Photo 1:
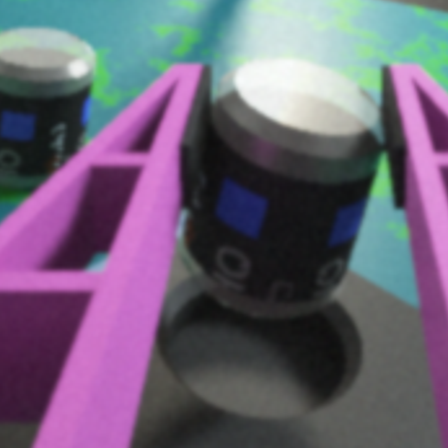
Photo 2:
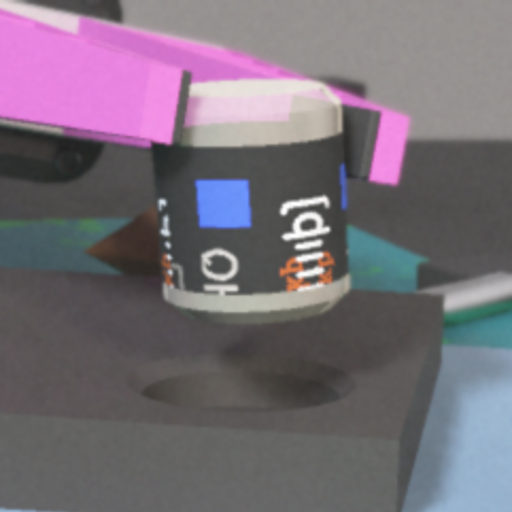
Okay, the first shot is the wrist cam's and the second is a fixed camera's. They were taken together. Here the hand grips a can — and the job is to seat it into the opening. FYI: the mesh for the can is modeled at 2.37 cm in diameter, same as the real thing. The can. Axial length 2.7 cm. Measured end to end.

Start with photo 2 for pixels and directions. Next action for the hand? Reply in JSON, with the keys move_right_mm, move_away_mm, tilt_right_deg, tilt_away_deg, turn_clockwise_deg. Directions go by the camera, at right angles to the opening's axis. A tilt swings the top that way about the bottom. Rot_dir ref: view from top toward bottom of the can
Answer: {"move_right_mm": -2.0, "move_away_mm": -0.2, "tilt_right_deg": 4, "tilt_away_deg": 1, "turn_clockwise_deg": 0}
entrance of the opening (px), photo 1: (260, 332)
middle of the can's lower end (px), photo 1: (258, 266)
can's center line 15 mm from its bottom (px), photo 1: (285, 174)
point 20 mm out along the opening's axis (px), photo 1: (284, 208)
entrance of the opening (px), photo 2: (241, 380)
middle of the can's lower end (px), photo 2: (258, 305)
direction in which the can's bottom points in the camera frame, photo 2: [0.03, 0.94, 0.35]
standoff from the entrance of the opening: 10 mm
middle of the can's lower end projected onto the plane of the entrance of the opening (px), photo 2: (257, 380)
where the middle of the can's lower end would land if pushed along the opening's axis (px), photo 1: (247, 327)
